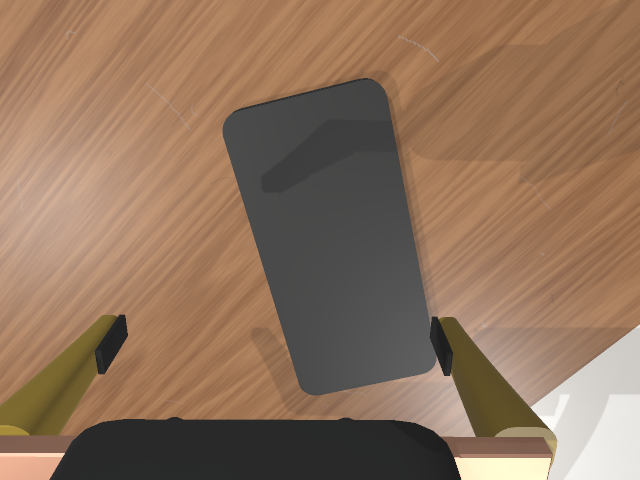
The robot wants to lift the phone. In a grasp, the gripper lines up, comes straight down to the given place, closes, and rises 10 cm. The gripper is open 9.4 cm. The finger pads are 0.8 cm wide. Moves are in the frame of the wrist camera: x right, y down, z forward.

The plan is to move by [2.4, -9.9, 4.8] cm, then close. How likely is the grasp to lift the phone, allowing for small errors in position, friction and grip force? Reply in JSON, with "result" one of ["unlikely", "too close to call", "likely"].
{"result": "unlikely"}

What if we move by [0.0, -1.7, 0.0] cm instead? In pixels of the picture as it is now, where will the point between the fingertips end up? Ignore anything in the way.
[279, 269]

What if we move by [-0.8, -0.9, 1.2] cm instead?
[257, 293]
